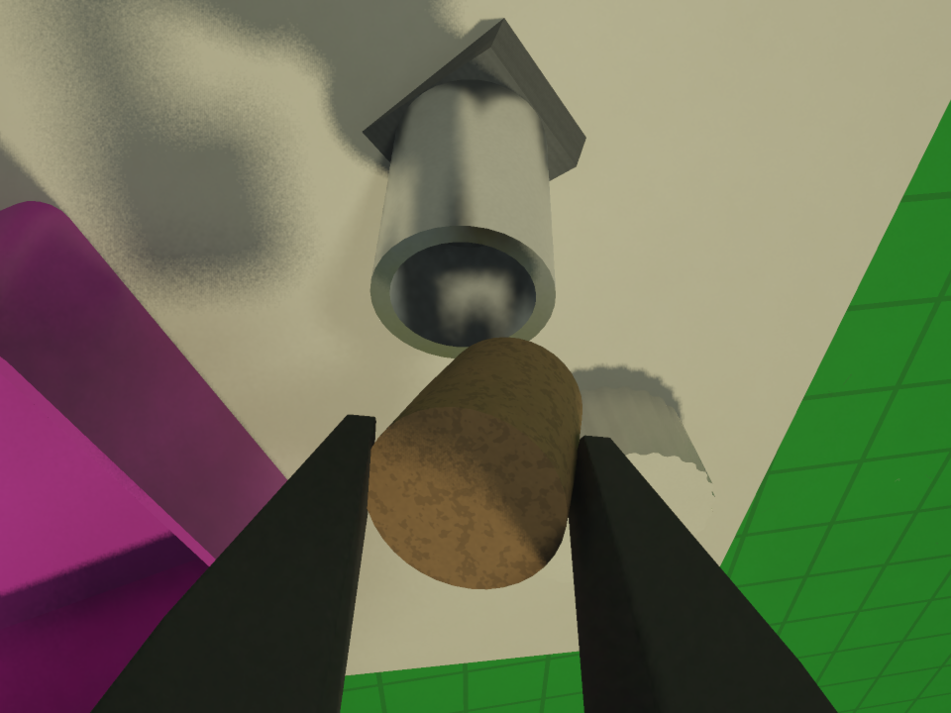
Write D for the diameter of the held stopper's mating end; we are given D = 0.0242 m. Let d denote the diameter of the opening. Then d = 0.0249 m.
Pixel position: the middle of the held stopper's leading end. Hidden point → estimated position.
(510, 404)

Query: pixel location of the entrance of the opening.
(462, 298)

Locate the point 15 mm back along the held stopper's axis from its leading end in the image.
(487, 451)

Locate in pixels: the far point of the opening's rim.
(463, 347)

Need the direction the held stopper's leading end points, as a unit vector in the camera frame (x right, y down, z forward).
[0.25, -0.37, 0.89]

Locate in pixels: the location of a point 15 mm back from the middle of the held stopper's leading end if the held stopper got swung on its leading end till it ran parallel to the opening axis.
(511, 488)

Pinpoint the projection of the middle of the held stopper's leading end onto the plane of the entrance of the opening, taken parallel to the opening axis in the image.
(510, 304)

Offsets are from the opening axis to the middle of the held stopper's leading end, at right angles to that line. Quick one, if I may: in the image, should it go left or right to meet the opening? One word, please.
left

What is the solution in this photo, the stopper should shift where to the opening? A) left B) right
A

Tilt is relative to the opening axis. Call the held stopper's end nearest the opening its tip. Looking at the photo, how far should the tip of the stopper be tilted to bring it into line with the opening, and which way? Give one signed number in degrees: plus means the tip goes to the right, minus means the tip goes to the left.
-14°

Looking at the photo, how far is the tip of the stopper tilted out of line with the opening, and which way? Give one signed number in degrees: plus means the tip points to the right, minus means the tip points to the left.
14°

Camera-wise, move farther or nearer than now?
Nearer

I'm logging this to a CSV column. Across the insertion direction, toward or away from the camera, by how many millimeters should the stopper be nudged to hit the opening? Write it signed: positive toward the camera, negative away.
1.2

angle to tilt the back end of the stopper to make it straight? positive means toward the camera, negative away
-25°

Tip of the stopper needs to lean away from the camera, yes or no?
No

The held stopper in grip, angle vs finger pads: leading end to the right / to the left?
Right
